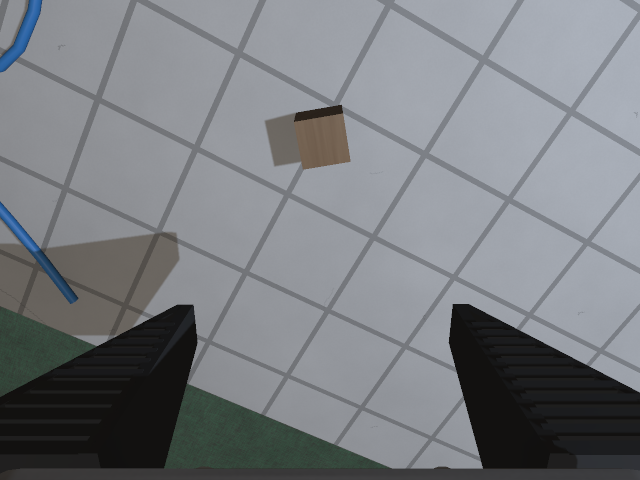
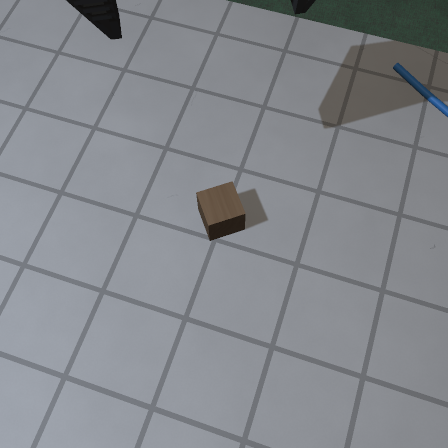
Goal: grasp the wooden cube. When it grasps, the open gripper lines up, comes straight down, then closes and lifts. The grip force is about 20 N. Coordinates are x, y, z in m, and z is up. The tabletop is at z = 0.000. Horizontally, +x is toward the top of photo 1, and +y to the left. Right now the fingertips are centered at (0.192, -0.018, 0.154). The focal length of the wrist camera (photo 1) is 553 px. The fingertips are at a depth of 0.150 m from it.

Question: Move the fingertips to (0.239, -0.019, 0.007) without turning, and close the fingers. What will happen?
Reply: The fingers miss it, and close on air.

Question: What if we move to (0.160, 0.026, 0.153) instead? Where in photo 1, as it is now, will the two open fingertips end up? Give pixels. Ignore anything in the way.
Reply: (56, 412) and (289, 412)

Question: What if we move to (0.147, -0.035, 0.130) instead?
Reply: (272, 398) and (473, 398)

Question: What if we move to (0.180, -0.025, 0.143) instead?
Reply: (231, 340) and (464, 340)

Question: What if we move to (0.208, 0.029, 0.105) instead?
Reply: (83, 207) and (286, 206)

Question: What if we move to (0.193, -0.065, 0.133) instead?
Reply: (364, 282) and (591, 281)

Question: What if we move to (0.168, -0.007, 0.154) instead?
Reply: (165, 393) and (405, 393)

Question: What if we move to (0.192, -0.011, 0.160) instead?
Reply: (164, 336) and (429, 336)
